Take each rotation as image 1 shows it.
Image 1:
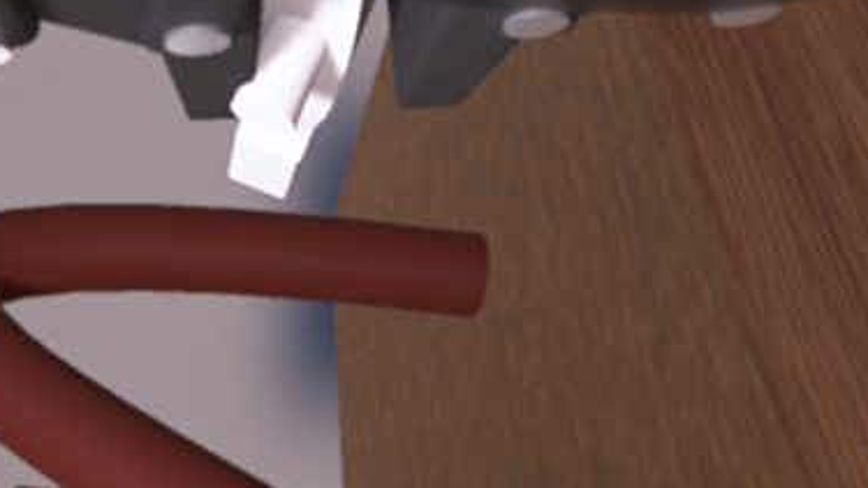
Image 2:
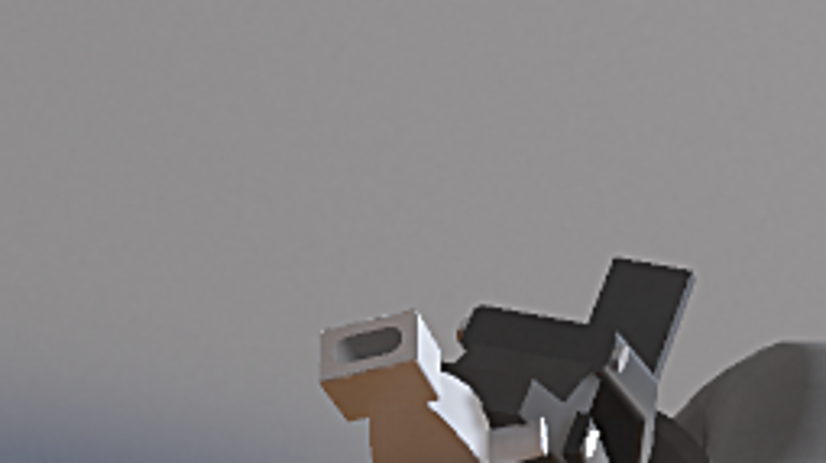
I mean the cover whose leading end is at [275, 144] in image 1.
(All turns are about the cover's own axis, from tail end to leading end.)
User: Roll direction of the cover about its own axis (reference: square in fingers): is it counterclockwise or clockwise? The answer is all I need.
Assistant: Clockwise
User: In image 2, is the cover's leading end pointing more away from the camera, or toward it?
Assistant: Toward
